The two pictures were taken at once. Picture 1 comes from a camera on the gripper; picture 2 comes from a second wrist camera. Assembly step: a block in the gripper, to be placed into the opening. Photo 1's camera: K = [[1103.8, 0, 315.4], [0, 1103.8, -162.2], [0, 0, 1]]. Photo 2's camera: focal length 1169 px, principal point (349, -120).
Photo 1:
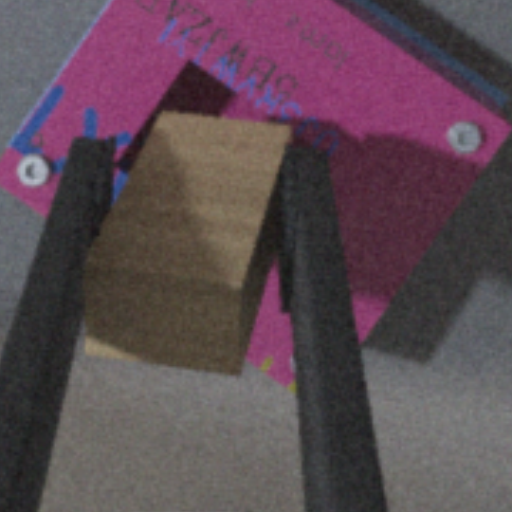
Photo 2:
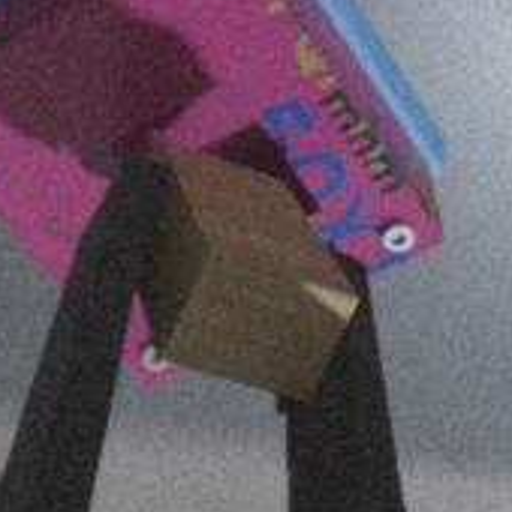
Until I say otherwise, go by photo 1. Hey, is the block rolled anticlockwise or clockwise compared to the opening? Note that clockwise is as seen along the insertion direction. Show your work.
Across its tip, its midline runs from (163, 150) to (290, 165)
Matched to the opening, that would run from (172, 121) to (279, 193)
So it's rolled about 31° anticlockwise
So: anticlockwise

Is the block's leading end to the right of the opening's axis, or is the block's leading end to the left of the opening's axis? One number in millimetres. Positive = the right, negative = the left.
0.7

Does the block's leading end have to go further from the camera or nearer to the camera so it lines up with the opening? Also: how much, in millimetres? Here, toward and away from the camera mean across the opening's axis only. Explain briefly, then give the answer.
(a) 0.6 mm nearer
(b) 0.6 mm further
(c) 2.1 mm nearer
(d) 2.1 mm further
Photo 1: tip at (226, 157), opening at (220, 161)
Photo 2: tip at (202, 202), opening at (216, 177)
Let g be the gap along the axis, d the offset away from photo 1's camera, and s the offset to the right in photo 1
s ≈ 0.7 mm
In photo 1 it looks -0.8 mm out along the axis: 0.29 g + 0.96 d - 0.01 s = -0.8
In photo 2 it looks 3.6 mm out along the axis: 0.6 g - 0.63 d - 0.5 s = 3.6
Solving: g = 4.3 mm, d = -2.1 mm
So: d

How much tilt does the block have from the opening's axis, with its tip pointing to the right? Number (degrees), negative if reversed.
2

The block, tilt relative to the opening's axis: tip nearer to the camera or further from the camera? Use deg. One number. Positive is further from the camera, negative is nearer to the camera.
-19
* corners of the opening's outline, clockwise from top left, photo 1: (188, 58), (328, 156), (252, 264), (113, 165)
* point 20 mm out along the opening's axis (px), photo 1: (206, 202)
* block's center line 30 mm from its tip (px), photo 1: (174, 288)
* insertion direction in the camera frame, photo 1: [0.01, 0.00, 1.00]
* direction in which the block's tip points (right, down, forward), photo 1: [0.15, -0.29, 0.94]
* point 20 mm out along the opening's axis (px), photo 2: (210, 269)
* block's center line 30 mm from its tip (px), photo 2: (249, 304)
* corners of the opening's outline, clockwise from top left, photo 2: (106, 144), (228, 80), (323, 209), (205, 268)
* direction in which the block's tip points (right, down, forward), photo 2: [-0.31, -0.16, 0.94]
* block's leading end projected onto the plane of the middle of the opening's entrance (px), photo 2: (204, 184)
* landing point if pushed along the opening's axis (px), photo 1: (228, 149)
